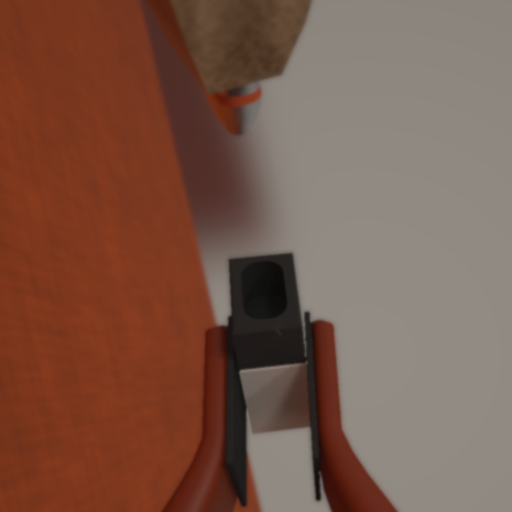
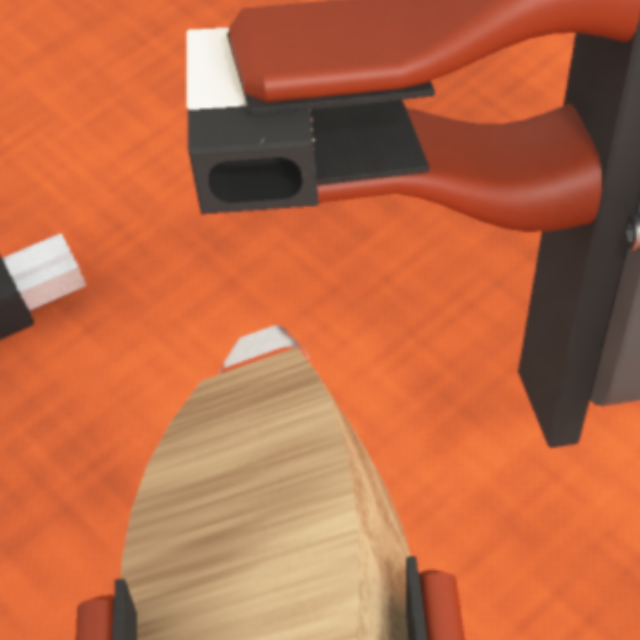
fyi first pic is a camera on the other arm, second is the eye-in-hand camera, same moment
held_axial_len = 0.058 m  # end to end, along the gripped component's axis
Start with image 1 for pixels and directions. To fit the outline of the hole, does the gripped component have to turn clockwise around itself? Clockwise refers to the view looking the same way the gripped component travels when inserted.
yes

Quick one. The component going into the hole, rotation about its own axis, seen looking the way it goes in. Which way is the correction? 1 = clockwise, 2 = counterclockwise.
1
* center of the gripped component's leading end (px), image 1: (234, 120)
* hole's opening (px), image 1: (263, 289)
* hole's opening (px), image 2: (255, 180)
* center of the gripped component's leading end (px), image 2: (263, 340)
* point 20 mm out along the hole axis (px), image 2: (261, 300)
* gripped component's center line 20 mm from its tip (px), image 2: (270, 488)
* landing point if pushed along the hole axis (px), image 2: (255, 184)
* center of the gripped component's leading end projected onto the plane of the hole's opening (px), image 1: (259, 289)
